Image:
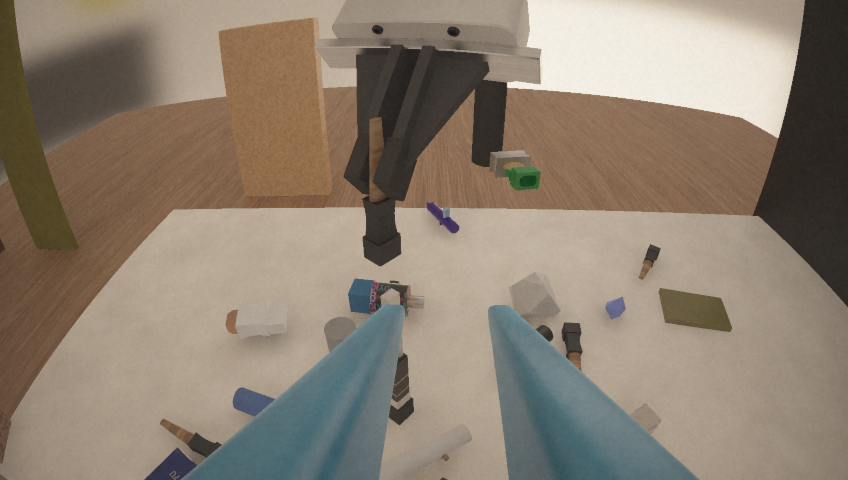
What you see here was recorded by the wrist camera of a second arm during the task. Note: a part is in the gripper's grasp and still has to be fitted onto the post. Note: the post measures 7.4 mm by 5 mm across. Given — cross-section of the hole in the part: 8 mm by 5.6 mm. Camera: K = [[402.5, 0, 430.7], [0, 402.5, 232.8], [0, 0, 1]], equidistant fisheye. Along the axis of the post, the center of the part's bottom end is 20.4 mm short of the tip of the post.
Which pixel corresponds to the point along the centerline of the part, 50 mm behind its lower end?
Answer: (376, 145)
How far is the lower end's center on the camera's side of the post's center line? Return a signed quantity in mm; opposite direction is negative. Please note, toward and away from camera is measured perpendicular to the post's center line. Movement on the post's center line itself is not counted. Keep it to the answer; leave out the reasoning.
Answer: -2
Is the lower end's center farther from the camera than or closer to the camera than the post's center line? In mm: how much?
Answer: Farther, 2 mm
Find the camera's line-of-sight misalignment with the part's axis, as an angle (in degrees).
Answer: 54.4 deg
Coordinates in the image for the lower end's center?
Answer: (382, 255)
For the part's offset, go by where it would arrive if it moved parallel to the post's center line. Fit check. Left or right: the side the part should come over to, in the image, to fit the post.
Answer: Right
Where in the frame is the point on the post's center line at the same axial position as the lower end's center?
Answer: (387, 258)
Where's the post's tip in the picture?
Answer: (390, 294)
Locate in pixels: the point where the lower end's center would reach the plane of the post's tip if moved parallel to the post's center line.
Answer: (385, 291)
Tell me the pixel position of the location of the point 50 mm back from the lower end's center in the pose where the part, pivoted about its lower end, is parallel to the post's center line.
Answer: (376, 144)
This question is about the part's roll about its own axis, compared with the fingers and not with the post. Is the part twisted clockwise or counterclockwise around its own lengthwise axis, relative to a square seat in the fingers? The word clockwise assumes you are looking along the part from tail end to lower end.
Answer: Clockwise
